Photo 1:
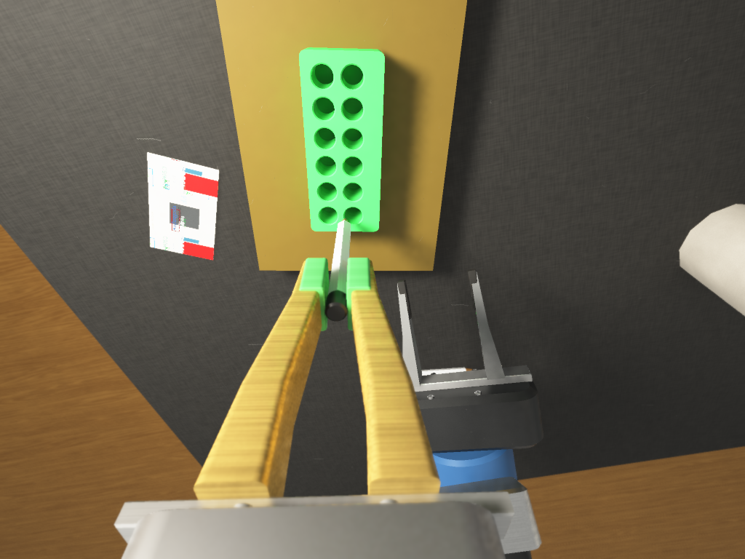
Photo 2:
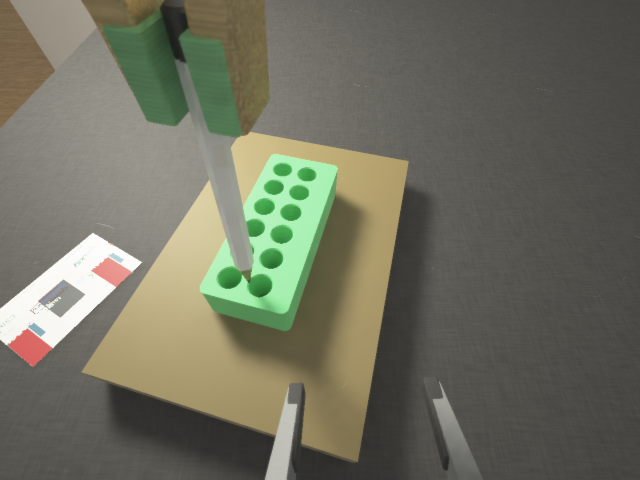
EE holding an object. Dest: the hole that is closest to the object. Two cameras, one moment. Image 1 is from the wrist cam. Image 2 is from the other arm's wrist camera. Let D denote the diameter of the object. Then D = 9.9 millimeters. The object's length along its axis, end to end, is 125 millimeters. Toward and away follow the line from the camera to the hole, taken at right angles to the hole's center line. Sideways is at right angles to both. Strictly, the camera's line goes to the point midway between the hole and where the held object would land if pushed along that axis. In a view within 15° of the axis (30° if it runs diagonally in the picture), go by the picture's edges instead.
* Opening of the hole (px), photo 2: (260, 285)
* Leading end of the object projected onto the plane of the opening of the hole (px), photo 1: (345, 217)
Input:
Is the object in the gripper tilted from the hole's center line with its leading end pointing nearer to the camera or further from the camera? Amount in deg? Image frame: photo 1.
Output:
5 degrees further
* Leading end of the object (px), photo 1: (345, 218)
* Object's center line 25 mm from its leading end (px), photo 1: (344, 230)
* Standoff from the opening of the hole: 2.2 mm
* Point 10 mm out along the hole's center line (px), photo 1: (353, 222)
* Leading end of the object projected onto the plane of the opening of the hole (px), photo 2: (249, 284)
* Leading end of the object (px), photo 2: (249, 282)
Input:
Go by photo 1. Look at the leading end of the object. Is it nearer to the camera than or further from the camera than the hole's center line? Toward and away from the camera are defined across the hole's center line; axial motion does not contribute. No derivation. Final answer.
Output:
Further
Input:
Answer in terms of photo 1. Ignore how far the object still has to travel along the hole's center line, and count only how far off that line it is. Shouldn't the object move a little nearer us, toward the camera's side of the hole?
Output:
Yes
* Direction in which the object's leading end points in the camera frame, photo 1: [-0.03, -0.47, 0.88]
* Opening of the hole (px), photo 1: (353, 216)
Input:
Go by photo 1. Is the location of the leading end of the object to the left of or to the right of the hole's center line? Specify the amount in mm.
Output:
5.7 mm left
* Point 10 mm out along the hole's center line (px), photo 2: (257, 276)
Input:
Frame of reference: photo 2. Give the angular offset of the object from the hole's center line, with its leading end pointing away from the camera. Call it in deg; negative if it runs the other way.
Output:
-4
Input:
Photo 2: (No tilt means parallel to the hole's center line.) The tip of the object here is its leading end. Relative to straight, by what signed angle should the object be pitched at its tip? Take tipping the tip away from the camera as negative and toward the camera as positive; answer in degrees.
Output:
-4°
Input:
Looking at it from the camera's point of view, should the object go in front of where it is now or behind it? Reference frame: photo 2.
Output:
front
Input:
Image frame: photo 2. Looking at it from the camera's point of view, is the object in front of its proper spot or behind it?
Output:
behind
